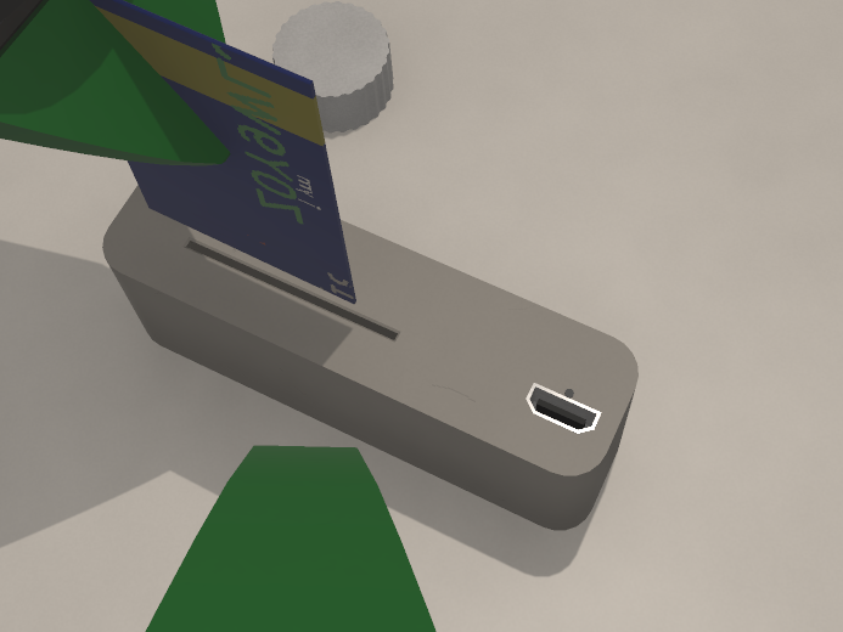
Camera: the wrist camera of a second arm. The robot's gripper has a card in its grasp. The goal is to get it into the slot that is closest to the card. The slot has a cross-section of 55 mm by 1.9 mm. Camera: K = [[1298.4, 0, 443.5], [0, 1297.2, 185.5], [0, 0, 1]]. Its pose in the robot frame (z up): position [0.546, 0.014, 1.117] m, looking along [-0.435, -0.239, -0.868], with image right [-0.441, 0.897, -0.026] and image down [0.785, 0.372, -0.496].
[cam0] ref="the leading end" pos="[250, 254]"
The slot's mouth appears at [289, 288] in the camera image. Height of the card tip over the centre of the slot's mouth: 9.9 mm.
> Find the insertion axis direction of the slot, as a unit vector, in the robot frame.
[0.00, 0.00, -1.00]
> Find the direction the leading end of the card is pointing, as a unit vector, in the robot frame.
[0.00, 0.00, -1.00]
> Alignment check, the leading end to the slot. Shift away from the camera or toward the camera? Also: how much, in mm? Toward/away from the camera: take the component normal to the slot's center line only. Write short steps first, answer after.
Leading end at [250, 254], slot at [289, 288]
Gap along the axis ≈ 9.9 mm
Pushed straight in, it lands at [257, 273]
Its miss has a component of 24.3 px away from the camera
Scale that way ≈ 3.87 px/mm
Offset = 24.3 / 3.87 = 6.3 mm
Final answer: toward, 6.3 mm
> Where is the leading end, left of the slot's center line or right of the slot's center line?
left
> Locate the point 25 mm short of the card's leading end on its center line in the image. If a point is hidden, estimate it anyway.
[232, 200]
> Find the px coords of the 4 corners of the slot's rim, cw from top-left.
[191, 240], [395, 331], [392, 338], [187, 246]
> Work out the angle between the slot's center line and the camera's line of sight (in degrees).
26 degrees
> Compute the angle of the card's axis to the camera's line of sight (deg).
28 degrees
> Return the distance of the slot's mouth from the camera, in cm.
30.1 cm
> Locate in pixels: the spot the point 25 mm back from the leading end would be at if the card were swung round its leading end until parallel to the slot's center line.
[231, 199]
